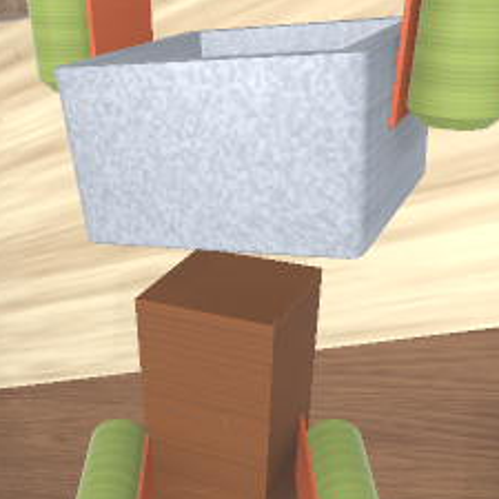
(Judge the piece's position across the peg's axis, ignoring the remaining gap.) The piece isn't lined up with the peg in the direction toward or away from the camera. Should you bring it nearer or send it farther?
Farther
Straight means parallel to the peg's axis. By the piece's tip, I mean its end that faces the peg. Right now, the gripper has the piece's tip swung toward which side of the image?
Right
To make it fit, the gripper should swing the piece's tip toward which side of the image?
Left
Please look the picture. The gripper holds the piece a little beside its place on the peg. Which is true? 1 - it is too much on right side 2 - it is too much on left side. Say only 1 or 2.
1
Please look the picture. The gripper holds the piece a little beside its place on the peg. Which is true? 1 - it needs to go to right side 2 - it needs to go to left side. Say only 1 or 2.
2
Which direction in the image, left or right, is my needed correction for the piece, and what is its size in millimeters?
Left, 5.0 mm
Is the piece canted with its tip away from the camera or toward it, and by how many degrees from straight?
Tip toward the camera, 2°
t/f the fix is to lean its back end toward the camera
true
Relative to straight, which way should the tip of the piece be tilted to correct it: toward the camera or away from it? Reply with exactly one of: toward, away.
away
